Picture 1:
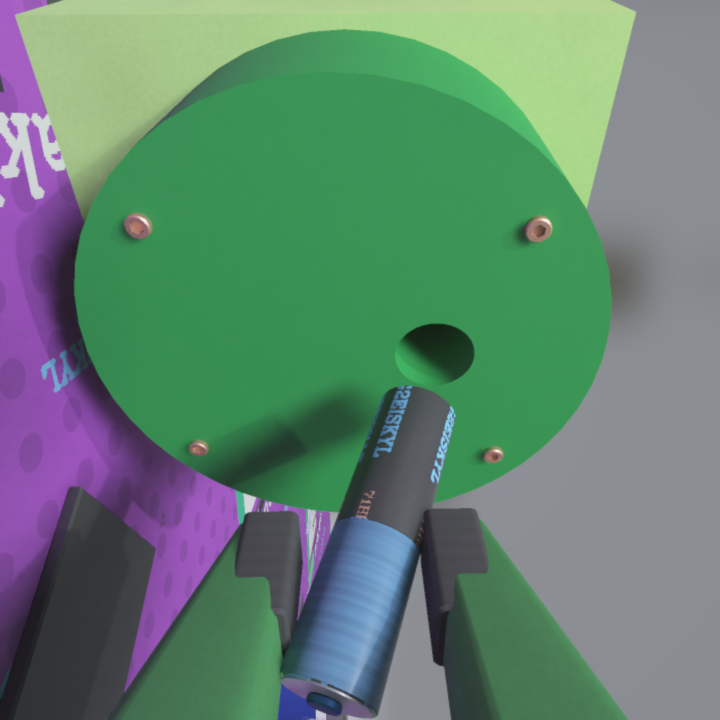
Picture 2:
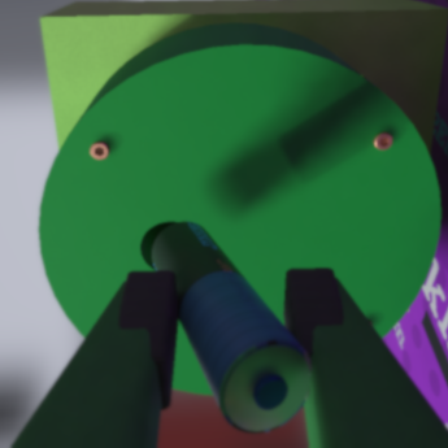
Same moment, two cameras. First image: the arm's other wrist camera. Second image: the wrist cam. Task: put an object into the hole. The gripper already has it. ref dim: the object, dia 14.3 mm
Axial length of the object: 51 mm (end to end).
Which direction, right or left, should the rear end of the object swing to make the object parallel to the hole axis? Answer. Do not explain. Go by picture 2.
left
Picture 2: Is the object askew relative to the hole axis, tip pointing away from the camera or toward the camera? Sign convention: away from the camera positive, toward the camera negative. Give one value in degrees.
11
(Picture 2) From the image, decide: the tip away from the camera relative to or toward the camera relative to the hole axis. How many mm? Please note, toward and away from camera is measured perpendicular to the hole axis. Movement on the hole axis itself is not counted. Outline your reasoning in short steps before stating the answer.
Picture 2: tip at x=182, y=250, hole at x=171, y=248
Picture 1: tip at x=418, y=409, hole at x=434, y=355
Let g be the gap along the axis, d the offset away from picture 2's camera, and s the offset to the right in picture 2
s ≈ 2.7 mm
In picture 2 it looks 0.3 mm out along the axis: 0.54 g + 0.84 d - 0.02 s = 0.3
In picture 1 it looks 9.8 mm out along the axis: 0.62 g - 0.76 d - 0.2 s = 9.8
Solving: g = 9.6 mm, d = -5.8 mm
So: 5.8 mm toward
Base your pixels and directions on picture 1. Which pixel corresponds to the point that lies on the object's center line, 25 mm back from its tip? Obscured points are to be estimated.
x=379, y=529
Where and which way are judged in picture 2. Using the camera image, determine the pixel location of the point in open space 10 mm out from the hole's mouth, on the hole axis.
x=169, y=272
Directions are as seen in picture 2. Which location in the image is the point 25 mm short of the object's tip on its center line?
x=214, y=302
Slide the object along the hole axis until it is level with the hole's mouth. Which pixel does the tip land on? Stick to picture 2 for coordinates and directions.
x=183, y=228
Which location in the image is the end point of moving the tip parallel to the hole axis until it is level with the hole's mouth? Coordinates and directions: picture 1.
x=416, y=376
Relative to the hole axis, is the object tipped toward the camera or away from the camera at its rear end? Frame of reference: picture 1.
away
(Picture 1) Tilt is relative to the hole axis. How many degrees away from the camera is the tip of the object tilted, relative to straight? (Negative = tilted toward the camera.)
-7°
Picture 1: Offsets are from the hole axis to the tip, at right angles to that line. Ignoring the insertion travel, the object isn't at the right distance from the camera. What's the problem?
It's too far from the camera.
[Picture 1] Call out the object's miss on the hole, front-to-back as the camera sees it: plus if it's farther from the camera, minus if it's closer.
+5.0 mm
